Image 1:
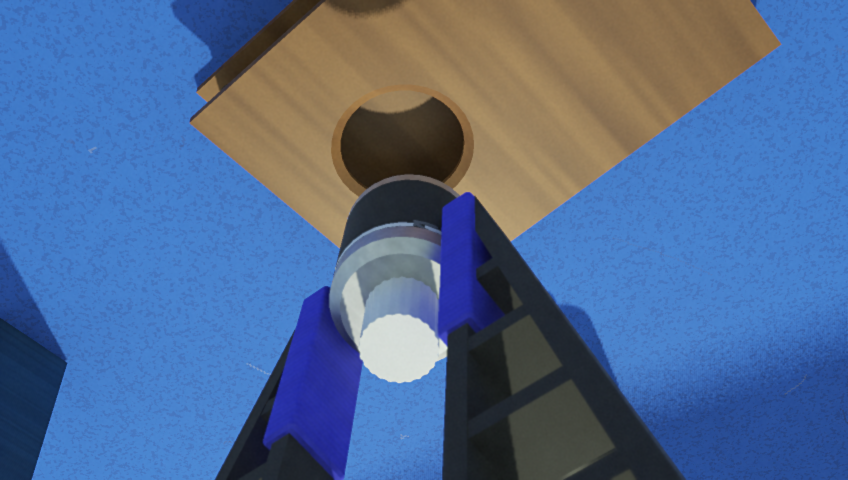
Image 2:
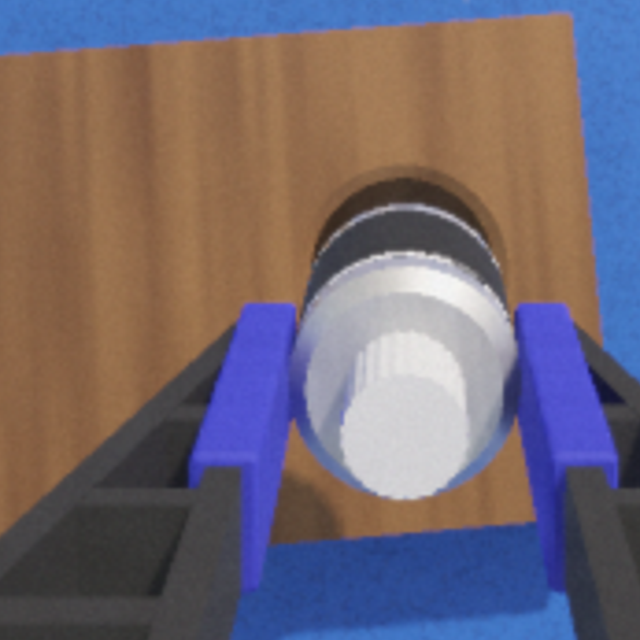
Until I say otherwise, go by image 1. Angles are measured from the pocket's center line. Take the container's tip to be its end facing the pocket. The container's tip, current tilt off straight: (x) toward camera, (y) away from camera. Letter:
y
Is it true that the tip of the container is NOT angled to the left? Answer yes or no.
yes
